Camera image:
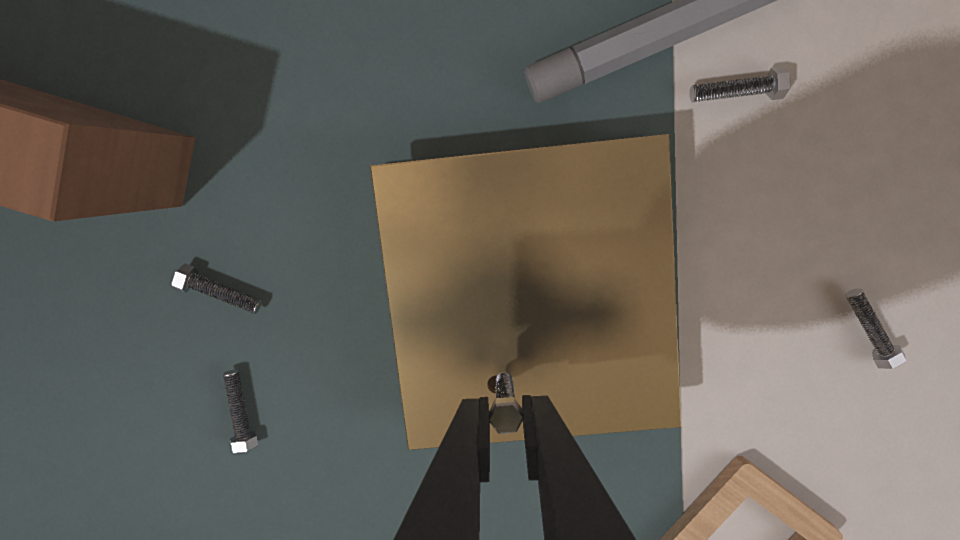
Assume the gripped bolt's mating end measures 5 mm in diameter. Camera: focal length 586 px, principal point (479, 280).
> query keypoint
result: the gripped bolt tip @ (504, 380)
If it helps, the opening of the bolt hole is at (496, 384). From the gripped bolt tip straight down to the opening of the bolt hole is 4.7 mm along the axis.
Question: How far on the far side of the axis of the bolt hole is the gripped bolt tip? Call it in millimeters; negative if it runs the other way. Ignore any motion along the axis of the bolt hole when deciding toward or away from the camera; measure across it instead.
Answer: -3
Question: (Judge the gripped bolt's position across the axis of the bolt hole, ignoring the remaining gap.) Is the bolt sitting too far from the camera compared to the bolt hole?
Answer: No
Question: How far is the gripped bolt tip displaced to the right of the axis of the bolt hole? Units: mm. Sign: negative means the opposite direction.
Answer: +2
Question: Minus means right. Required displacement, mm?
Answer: 2 mm
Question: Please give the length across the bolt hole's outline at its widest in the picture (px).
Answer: 19 px
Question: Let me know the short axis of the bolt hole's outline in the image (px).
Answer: 18 px
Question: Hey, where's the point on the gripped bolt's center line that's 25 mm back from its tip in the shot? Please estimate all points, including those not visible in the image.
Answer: (506, 416)
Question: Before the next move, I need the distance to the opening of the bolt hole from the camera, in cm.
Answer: 17.5 cm
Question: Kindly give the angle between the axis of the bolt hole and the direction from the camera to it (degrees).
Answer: 21 degrees
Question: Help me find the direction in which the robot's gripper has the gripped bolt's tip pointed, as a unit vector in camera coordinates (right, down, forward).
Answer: [0.03, -0.18, 0.98]
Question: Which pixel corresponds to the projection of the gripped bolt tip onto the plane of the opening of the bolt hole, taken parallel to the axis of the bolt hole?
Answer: (504, 374)
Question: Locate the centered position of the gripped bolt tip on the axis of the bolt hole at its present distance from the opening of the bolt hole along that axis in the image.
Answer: (496, 390)
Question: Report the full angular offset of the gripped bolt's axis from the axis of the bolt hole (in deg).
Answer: 0 degrees
